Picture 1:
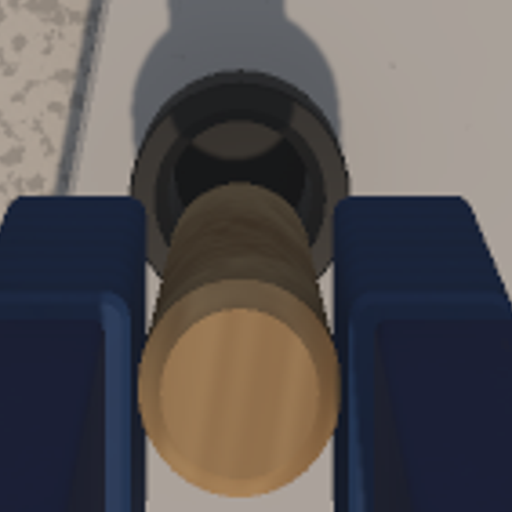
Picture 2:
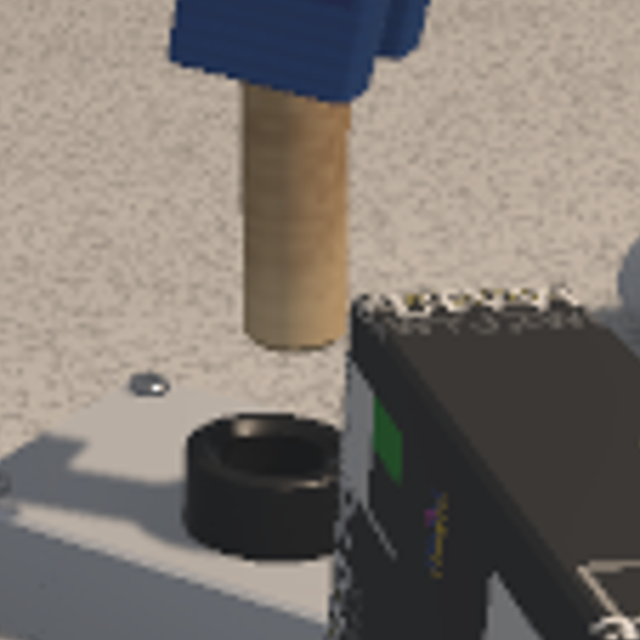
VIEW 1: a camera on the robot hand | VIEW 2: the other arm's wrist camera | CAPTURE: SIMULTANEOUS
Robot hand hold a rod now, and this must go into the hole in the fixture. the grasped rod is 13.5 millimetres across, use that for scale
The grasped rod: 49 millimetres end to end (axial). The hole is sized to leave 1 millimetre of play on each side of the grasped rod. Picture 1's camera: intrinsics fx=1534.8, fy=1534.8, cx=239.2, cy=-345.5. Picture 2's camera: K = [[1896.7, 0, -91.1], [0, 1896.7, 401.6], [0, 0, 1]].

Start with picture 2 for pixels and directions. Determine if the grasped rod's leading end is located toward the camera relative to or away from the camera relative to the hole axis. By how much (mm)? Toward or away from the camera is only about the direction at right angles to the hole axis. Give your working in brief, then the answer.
Tip at (294, 339), hole at (273, 447)
Gap along the axis ≈ 16.2 mm
Pushed straight in, it lands at (288, 449)
Its miss has a component of 1.9 px toward the camera
Scale that way ≈ 3.08 px/mm
Offset = 1.9 / 3.08 = 0.6 mm
Answer: 0.6 mm toward

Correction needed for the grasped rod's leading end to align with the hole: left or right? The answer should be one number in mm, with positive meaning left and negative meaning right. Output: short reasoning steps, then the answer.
Tip at (294, 339), hole at (273, 447)
Gap along the axis ≈ 16.2 mm
Pushed straight in, it lands at (288, 449)
Its miss has a component of 15.0 px right
Scale that way ≈ 7.44 px/mm
Offset = 15.0 / 7.44 = 2.0 mm
Answer: +2.0

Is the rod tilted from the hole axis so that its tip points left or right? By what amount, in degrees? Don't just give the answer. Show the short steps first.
Tip at (294, 339)
30 mm back along its center line: (295, 119)
If it were straight, that would be at (307, 120)
The difference has a component of 11.8 px left
At about 8.02 px/mm, that's 11.8 / 8.02 = 1.5 mm
Its back end leans asin(1.5 / 30) = 3° that way, so its tip points right
Answer: 3° right
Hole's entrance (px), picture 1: (240, 197)
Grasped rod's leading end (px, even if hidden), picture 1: (239, 254)
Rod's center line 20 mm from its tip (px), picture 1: (239, 297)
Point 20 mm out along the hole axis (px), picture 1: (239, 240)
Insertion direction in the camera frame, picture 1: [0.00, 0.15, 0.99]
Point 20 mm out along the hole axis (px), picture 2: (280, 310)
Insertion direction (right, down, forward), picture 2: [0.03, 0.91, 0.40]
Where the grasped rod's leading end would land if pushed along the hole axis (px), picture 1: (240, 218)
